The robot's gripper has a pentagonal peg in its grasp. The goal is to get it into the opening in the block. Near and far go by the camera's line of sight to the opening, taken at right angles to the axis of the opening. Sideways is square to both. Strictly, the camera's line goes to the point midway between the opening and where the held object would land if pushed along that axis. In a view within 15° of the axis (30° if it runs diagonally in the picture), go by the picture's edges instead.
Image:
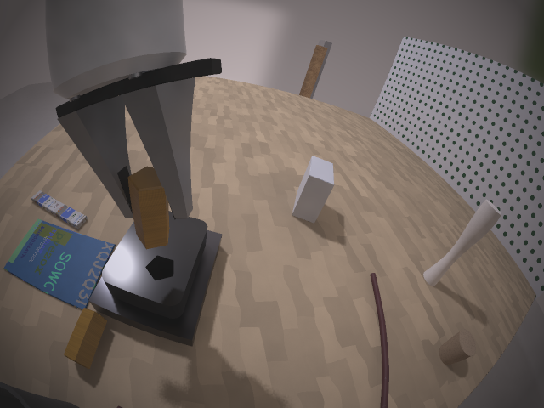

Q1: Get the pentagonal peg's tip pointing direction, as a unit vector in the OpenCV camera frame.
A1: [-0.27, 0.76, 0.59]

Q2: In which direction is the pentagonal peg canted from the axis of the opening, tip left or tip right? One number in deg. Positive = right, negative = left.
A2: 0

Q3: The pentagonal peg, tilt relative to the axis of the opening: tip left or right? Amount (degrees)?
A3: 0°

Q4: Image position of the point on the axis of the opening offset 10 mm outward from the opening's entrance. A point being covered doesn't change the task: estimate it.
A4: [159, 259]

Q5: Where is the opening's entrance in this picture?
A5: [160, 267]

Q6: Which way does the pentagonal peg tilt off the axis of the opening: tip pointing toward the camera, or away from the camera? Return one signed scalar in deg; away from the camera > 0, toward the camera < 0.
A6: 0

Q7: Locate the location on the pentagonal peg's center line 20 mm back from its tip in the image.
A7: [151, 210]

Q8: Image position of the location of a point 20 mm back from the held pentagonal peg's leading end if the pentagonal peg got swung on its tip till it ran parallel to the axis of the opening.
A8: [151, 210]

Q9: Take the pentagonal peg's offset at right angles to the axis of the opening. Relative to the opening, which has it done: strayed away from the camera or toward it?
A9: toward

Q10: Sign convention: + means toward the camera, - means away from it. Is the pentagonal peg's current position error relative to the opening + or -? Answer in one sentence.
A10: The error is +.

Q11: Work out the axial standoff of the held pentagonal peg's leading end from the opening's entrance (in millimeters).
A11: 33.7

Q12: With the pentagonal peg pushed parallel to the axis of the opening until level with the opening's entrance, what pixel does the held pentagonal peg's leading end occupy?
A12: [159, 269]

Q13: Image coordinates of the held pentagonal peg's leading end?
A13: [154, 236]
